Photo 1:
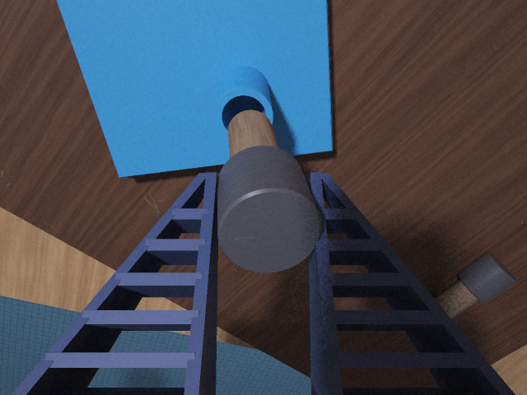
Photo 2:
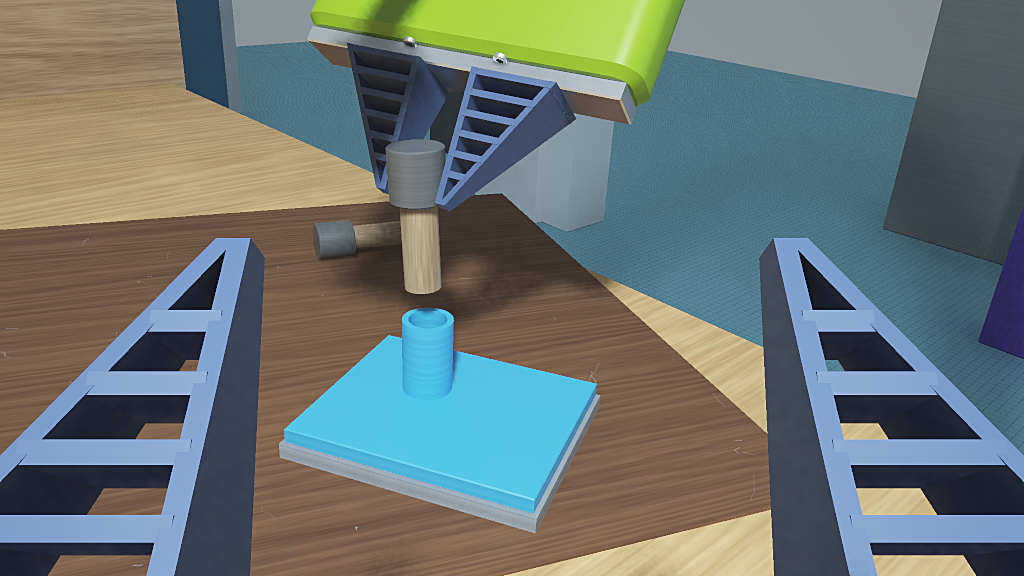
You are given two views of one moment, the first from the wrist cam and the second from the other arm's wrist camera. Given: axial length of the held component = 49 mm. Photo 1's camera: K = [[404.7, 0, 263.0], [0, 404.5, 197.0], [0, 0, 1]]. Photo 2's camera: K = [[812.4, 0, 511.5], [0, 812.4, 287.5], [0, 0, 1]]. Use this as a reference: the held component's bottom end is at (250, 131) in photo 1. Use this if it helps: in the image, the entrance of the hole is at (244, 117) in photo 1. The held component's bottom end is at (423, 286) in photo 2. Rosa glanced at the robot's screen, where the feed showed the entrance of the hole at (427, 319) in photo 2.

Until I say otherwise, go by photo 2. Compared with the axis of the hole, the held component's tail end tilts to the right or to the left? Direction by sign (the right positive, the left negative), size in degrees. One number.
-3

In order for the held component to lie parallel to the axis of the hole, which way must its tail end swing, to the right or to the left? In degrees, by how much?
3° right

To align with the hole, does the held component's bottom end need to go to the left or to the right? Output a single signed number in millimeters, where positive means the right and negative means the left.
1.7

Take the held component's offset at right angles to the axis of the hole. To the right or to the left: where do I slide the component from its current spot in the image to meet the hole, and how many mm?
To the right, 1.7 mm

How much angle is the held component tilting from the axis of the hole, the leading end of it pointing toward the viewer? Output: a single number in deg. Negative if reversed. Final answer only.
2

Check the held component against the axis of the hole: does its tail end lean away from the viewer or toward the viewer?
Away
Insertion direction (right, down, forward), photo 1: [-0.03, -0.52, 0.85]
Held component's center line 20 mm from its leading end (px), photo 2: (420, 231)
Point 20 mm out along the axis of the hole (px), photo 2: (428, 266)
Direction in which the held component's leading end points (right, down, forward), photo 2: [0.01, 0.92, 0.40]
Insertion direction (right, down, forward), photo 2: [-0.05, 0.90, 0.42]
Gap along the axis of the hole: 12.1 mm
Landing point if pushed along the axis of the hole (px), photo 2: (423, 318)
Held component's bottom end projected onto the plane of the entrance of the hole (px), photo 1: (250, 116)

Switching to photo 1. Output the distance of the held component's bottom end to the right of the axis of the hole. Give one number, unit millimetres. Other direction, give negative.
1.9

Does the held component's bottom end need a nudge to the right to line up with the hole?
No
